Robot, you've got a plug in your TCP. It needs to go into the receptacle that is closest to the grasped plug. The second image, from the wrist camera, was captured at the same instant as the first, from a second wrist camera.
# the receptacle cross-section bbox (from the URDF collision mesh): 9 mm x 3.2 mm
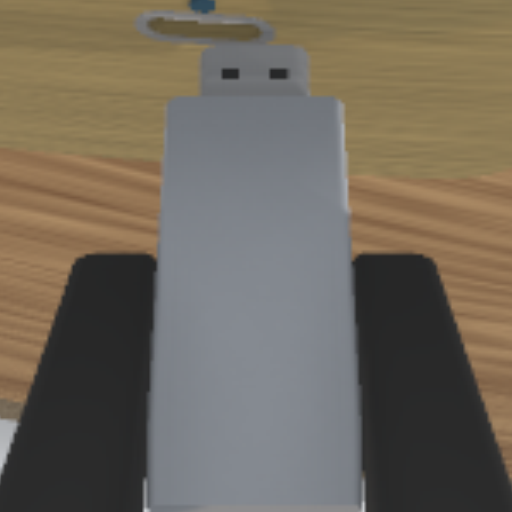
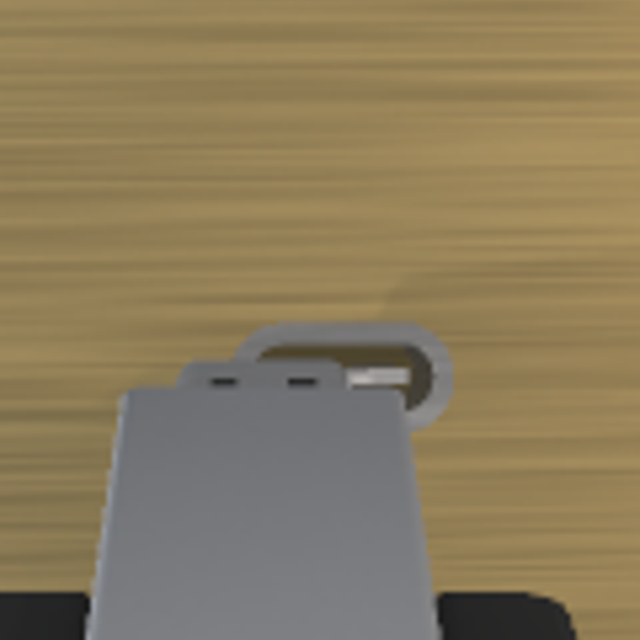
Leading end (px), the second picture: [263, 382]
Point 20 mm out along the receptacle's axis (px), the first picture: [178, 273]
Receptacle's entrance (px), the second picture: [342, 378]
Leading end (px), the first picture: [254, 55]
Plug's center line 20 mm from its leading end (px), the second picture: [263, 575]
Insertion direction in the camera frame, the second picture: [-0.08, 0.24, 0.97]
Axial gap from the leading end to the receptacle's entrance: 2 mm

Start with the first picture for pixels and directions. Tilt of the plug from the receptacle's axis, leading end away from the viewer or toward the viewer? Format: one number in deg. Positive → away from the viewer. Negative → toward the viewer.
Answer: 21

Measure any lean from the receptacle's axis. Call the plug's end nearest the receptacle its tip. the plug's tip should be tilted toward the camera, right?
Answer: yes
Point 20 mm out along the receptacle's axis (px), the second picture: [395, 390]
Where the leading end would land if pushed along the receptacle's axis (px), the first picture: [256, 31]

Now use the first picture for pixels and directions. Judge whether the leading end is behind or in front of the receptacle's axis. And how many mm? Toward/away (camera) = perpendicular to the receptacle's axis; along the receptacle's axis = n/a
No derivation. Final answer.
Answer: 0 mm

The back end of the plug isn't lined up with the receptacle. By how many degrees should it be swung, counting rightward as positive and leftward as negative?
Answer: -3°

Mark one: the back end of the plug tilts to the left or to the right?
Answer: right
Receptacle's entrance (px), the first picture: [204, 28]
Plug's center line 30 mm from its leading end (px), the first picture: [254, 379]
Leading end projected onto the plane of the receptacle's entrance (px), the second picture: [259, 381]
